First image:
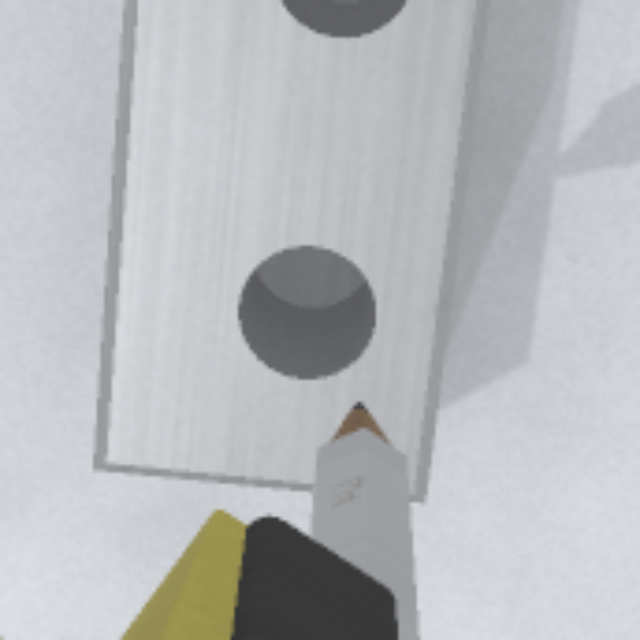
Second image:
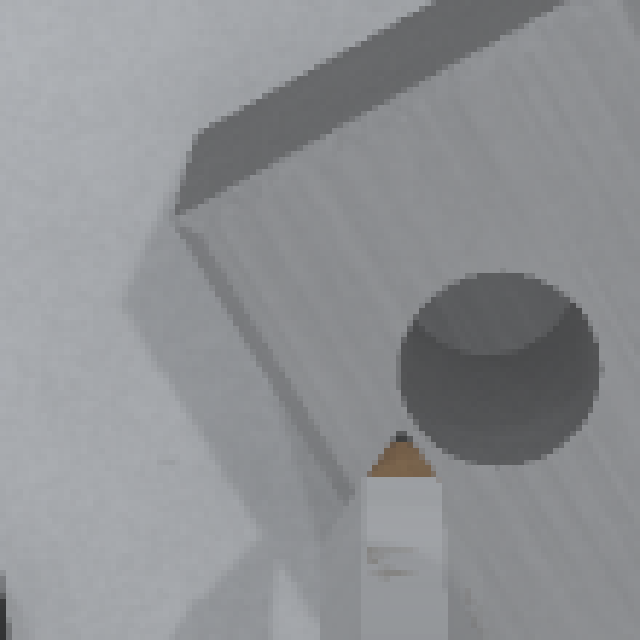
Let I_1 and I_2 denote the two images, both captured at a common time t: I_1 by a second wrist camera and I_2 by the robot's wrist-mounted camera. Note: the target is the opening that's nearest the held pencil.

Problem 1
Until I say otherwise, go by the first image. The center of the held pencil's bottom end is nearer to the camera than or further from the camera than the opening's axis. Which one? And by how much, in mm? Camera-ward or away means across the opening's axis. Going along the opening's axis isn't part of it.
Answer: further, 4 mm
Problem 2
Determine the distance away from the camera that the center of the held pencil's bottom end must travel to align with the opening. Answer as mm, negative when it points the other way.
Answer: -4
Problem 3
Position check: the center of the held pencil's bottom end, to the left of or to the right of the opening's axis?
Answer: right
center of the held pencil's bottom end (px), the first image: (359, 406)
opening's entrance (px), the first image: (307, 313)
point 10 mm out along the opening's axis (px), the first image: (304, 345)
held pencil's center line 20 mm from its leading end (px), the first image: (359, 490)
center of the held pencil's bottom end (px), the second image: (401, 438)
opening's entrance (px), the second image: (499, 370)
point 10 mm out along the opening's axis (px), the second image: (505, 420)
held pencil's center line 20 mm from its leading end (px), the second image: (402, 562)
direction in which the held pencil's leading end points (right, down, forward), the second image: [-0.04, -0.35, 0.93]
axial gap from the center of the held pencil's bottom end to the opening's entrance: 15 mm
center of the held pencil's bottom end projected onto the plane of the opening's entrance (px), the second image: (401, 362)
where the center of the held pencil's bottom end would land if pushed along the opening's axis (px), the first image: (358, 355)
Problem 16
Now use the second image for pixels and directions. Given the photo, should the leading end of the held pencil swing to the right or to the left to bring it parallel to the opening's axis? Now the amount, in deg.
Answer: 0.0°
